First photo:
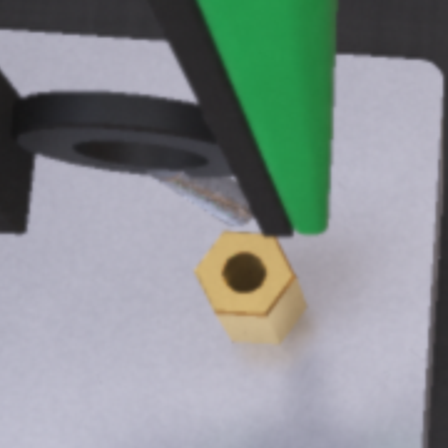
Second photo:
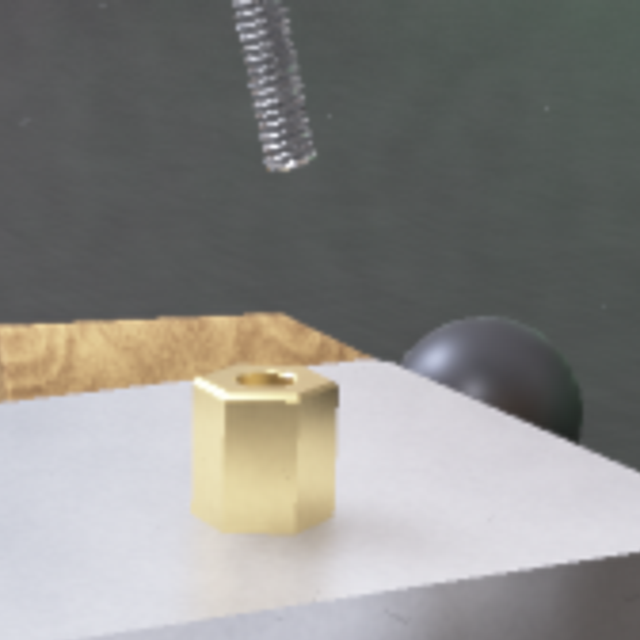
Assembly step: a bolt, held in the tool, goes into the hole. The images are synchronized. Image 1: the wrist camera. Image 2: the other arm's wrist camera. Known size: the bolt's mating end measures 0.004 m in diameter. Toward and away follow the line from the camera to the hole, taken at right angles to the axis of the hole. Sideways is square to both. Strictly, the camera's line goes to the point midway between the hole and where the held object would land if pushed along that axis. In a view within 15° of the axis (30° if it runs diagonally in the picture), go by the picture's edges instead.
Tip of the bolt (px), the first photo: (236, 207)
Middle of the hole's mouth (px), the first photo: (244, 272)
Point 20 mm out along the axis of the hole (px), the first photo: (209, 201)
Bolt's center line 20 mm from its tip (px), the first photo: (182, 167)
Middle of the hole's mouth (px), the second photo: (265, 379)
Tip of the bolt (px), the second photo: (291, 162)
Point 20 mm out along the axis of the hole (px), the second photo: (271, 119)
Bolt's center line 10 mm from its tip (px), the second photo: (264, 29)
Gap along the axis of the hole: 17 mm
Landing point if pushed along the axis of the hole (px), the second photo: (285, 383)
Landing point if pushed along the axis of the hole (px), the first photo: (262, 267)

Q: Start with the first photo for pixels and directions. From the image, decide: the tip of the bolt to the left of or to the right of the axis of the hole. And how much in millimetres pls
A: 2 mm right

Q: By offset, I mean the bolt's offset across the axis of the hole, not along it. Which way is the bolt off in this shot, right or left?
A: It's off to the right.

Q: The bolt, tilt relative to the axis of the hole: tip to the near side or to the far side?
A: Far side

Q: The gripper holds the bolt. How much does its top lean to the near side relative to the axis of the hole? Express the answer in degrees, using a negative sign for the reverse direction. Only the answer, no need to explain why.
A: 11
